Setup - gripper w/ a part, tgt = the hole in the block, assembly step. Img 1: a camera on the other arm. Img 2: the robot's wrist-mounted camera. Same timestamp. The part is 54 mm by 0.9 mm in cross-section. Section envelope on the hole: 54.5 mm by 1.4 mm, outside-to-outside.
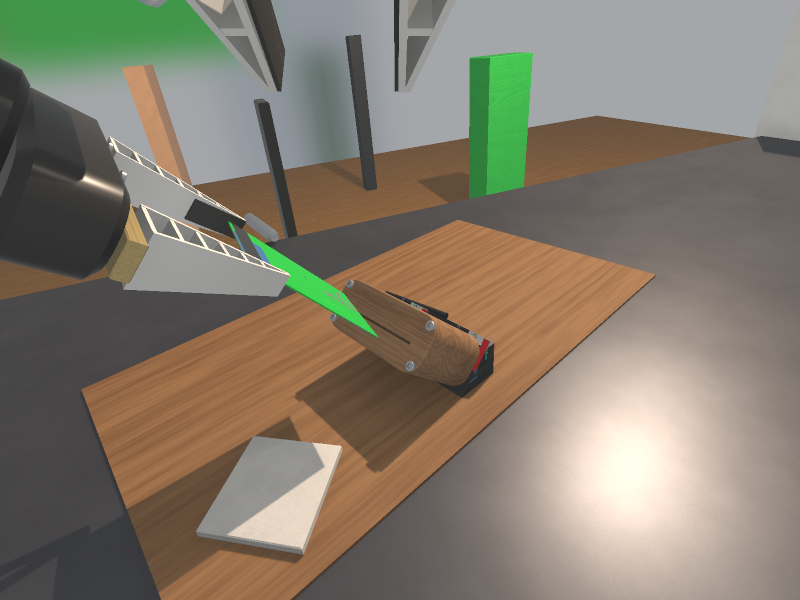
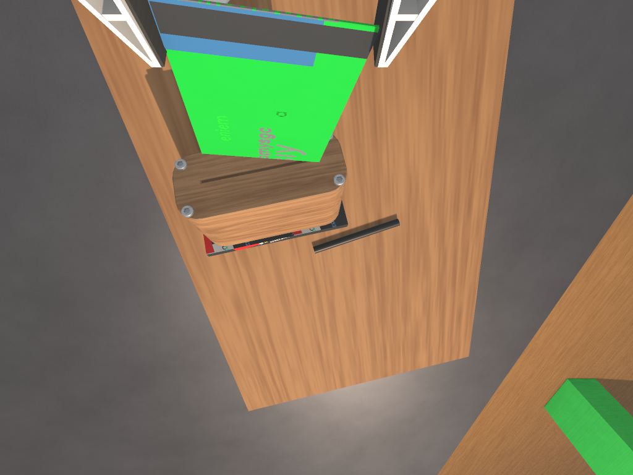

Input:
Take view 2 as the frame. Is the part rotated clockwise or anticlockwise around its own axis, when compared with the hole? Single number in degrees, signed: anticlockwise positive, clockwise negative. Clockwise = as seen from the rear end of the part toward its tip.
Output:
-13

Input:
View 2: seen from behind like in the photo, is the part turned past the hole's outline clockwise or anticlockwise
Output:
clockwise
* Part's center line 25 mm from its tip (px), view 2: (263, 132)
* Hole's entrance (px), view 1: (379, 325)
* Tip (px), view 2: (262, 157)

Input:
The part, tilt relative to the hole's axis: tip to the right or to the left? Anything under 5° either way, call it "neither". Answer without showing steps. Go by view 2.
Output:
Left
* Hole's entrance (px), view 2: (254, 170)
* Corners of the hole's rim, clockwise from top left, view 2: (202, 179), (305, 158), (305, 161), (203, 182)
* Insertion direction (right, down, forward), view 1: [0.60, 0.30, 0.74]

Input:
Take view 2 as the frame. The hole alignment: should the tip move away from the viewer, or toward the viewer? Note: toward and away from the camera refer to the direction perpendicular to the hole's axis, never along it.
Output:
Away

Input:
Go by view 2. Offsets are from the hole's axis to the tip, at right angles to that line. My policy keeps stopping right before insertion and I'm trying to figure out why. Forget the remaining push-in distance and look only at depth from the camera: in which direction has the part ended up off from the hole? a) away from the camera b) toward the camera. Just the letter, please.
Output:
b
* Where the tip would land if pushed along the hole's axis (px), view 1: (374, 320)
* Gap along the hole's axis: 14.1 mm
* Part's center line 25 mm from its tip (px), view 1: (329, 296)
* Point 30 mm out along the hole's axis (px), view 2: (243, 139)
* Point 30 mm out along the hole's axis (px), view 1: (346, 312)
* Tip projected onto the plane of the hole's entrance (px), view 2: (266, 170)

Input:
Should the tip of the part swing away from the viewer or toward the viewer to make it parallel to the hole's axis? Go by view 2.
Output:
Toward

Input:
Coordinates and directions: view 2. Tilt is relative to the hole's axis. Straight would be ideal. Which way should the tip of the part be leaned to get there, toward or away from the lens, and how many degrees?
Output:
Toward the lens, 7°
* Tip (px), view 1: (359, 314)
